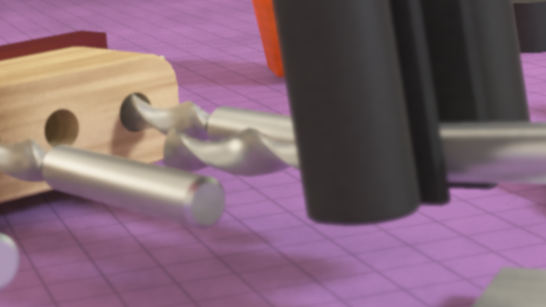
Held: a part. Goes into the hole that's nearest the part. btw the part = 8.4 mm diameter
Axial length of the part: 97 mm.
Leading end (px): (171, 151)
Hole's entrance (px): (61, 129)
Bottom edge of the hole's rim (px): (57, 149)
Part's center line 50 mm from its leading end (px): (371, 152)
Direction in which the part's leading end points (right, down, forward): [-0.55, 0.05, 0.83]
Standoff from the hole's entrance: 37.9 mm
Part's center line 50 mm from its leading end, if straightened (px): (367, 191)
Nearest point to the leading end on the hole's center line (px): (171, 151)
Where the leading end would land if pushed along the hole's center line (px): (61, 129)
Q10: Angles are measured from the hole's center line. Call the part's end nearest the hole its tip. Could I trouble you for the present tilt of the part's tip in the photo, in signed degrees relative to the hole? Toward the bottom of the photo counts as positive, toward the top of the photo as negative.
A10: +6.9°
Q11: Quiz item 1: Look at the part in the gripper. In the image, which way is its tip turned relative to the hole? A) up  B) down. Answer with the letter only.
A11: B
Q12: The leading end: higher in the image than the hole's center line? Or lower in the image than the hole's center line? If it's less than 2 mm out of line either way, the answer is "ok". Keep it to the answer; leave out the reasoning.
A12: ok
